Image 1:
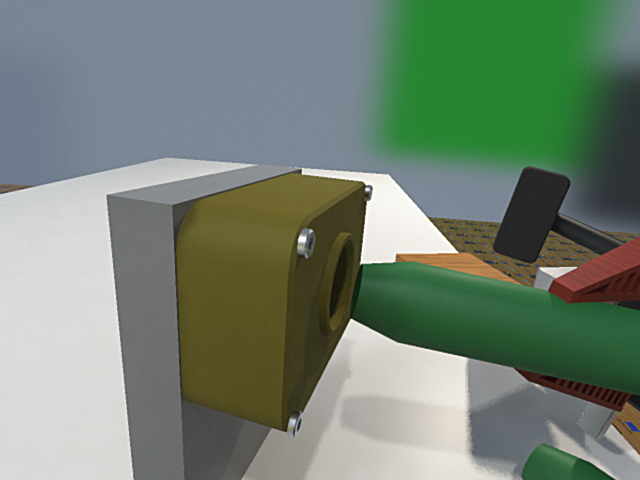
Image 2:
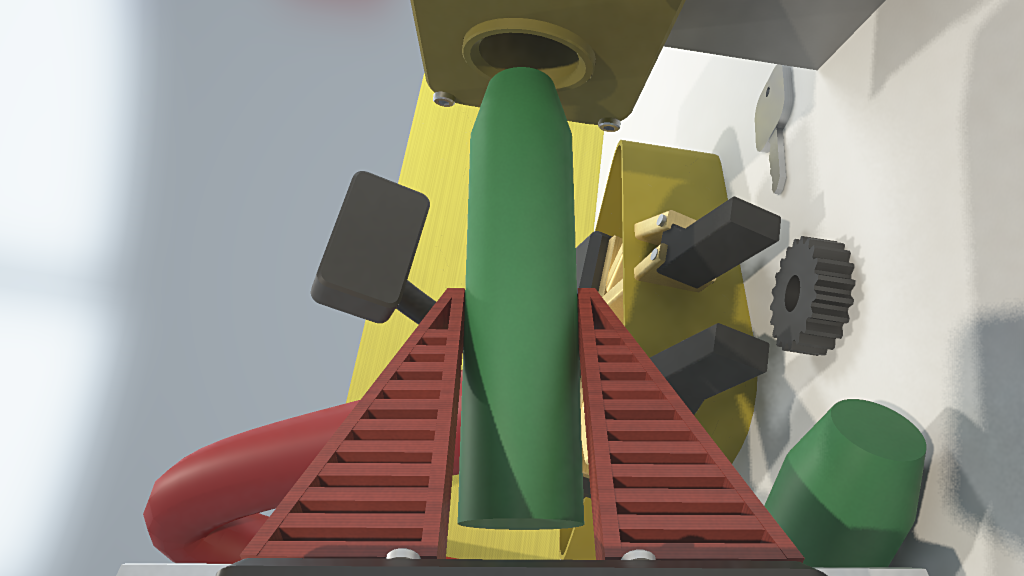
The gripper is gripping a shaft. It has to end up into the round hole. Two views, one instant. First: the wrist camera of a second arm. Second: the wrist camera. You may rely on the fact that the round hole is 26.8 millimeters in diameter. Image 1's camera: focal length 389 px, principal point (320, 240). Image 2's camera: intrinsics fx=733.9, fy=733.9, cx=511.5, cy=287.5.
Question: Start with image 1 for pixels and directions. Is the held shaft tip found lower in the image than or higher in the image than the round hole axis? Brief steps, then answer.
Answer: Tip at (356, 290), round hole at (342, 285)
Gap along the axis ≈ 5.6 mm
Pushed straight in, it lands at (339, 287)
Its miss has a component of 3.1 px toward the bottom of the picture
Scale that way ≈ 3.03 px/mm
Offset = 3.1 / 3.03 = 1.0 mm
Final answer: Lower

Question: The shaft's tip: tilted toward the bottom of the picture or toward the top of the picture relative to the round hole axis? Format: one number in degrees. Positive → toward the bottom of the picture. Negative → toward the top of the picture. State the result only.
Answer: -1

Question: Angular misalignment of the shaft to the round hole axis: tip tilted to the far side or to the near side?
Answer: Near side

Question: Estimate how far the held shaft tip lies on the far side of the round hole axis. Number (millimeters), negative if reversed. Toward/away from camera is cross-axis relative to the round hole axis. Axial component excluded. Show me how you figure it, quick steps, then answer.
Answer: Image 1: tip at (356, 290), round hole at (342, 285)
Image 2: tip at (521, 89), round hole at (527, 63)
Let g be the gap along the axis, d the offset away from image 1's camera, and s the offset downward in image 1
s ≈ 1.0 mm
In image 1 it looks 4.7 mm out along the axis: 0.98 g + 0.2 d = 4.7
In image 2 it looks 6.8 mm out along the axis: 0.9 g - 0.41 d + 0.17 s = 6.8
Solving: g = 5.6 mm, d = -3.9 mm
Final answer: -3.9

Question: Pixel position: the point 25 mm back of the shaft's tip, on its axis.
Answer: (431, 307)

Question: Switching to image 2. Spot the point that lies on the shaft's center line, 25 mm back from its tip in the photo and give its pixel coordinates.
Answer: (521, 169)

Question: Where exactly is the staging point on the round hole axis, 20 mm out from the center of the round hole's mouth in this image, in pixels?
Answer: (516, 134)

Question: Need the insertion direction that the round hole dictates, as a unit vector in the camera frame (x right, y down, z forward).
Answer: [0.15, -0.98, 0.16]

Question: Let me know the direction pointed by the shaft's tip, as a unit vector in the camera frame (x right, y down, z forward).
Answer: [0.01, -0.92, 0.39]

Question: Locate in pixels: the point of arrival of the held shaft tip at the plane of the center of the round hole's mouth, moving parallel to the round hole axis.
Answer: (524, 70)

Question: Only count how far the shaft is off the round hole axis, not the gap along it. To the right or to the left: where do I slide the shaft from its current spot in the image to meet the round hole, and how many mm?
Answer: To the right, 0.6 mm

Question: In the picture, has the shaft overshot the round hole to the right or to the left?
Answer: It has overshot to the left.
